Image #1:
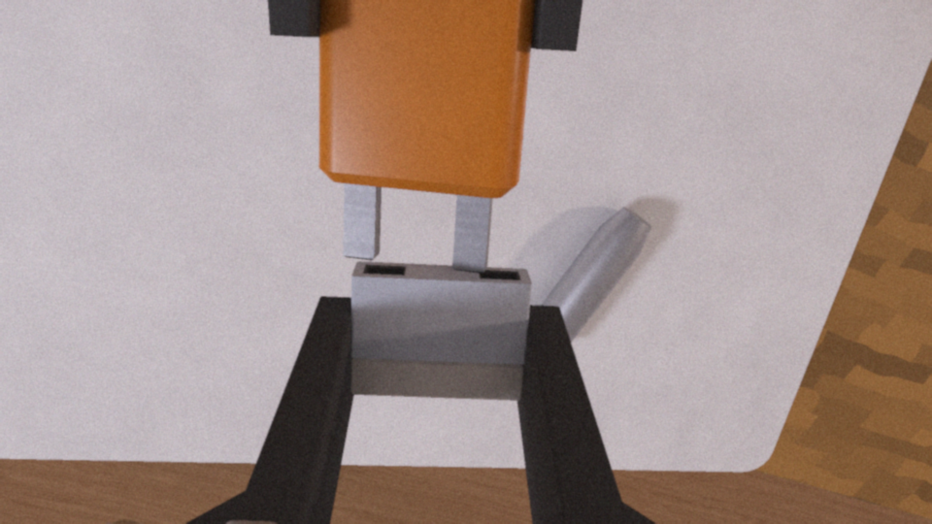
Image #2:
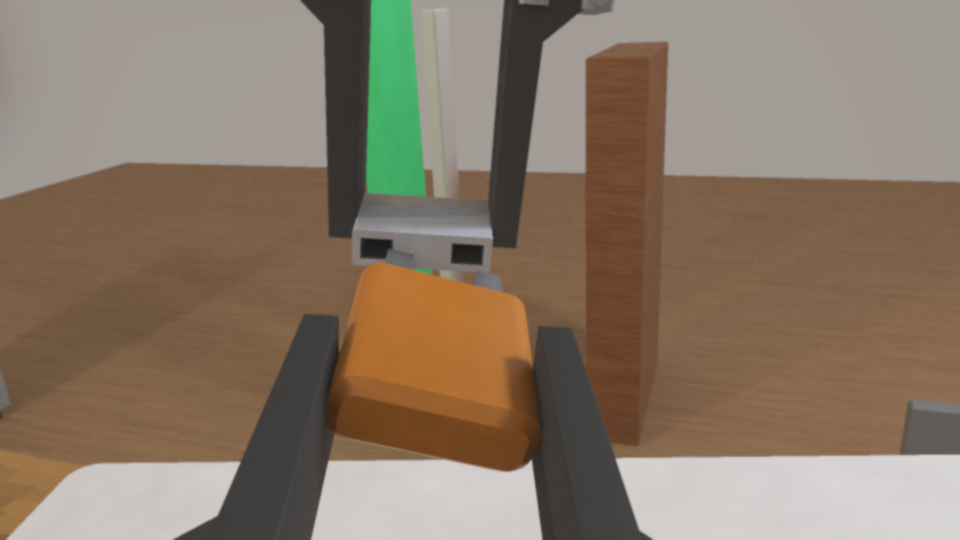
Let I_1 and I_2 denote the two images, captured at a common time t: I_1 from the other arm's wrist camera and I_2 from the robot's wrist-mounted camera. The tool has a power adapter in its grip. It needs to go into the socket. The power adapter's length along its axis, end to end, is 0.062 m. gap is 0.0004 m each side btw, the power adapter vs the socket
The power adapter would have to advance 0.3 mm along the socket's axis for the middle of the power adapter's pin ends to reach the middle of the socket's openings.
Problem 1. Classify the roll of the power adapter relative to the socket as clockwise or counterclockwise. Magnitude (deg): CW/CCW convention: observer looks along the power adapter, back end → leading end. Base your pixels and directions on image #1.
12° clockwise
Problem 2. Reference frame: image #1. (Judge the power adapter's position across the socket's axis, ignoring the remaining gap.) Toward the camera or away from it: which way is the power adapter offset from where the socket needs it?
Away
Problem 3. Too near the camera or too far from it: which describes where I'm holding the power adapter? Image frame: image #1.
Too far from it.
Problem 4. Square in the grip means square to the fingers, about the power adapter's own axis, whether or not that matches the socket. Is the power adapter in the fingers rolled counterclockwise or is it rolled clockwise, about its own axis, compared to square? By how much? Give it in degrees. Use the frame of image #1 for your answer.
12° clockwise
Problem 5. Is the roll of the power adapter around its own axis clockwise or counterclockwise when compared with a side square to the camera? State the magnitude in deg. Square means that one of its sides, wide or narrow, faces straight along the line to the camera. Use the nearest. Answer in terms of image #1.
13° clockwise
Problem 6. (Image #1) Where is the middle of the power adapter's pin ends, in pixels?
(415, 263)
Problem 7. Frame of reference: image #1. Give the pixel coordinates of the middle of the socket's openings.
(442, 272)
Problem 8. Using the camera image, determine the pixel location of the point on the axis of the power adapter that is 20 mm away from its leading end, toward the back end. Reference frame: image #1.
(419, 162)
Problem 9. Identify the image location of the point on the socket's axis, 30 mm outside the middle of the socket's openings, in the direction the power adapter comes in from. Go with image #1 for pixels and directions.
(450, 114)
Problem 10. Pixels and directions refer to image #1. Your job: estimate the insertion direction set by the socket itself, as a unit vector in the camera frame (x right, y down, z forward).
[-0.06, 0.95, 0.30]
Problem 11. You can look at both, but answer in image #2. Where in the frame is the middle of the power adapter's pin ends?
(443, 268)
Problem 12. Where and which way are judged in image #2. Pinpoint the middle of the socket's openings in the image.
(422, 251)
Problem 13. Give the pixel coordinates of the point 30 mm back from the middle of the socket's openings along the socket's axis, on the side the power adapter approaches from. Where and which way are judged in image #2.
(415, 315)
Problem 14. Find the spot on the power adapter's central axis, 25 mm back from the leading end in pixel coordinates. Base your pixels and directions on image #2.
(440, 321)
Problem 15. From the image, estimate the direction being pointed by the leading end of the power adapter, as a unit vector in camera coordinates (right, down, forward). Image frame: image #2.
[-0.02, -0.46, 0.89]
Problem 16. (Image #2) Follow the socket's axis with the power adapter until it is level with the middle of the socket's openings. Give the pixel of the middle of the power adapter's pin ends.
(443, 268)
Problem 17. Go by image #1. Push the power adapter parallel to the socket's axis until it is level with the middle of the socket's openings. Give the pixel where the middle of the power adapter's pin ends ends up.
(415, 264)
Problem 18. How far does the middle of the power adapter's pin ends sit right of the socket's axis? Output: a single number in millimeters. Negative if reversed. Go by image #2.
5.4
